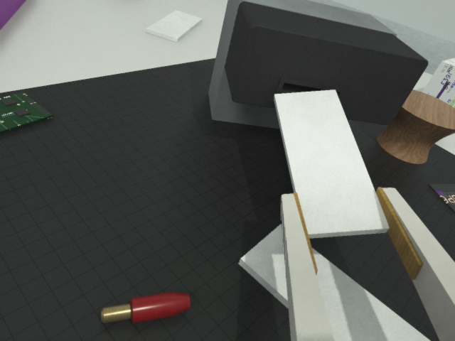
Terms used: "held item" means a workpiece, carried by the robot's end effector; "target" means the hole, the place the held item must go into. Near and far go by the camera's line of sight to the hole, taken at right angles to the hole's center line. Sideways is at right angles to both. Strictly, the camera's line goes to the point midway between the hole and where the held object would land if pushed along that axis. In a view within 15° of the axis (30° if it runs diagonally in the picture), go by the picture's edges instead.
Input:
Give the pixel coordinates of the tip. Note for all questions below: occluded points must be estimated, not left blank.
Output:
[304, 94]
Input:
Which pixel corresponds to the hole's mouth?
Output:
[311, 91]
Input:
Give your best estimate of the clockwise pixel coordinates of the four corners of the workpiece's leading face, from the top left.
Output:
[274, 93], [335, 89], [333, 95], [273, 99]
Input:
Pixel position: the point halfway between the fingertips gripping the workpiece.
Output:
[335, 197]
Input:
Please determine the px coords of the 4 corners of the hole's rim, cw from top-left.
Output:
[284, 82], [340, 92], [337, 99], [281, 90]
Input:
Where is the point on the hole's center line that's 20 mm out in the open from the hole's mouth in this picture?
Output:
[322, 109]
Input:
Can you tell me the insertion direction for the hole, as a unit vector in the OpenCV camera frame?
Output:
[-0.11, -0.66, 0.75]
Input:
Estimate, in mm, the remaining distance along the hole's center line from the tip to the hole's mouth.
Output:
2.5 mm
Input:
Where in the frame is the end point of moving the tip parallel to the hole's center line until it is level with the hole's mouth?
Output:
[303, 92]
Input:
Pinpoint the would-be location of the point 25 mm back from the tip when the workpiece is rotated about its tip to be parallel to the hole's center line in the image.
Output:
[317, 117]
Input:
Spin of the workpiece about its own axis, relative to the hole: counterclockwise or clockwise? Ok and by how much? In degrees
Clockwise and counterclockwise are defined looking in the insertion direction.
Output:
16° counterclockwise
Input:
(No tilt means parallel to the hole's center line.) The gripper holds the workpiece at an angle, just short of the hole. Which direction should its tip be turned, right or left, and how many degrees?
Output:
Left, 8 degrees
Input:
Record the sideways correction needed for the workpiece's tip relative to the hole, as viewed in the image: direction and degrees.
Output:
Left, 8°
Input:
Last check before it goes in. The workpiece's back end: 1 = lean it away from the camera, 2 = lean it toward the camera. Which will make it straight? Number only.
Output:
2
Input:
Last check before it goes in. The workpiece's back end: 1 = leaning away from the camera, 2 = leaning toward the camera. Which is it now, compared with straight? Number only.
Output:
1
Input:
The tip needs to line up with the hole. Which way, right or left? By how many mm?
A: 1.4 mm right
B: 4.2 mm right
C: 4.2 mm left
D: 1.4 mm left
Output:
B
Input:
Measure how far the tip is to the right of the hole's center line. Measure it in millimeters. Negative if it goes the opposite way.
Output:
-4.2
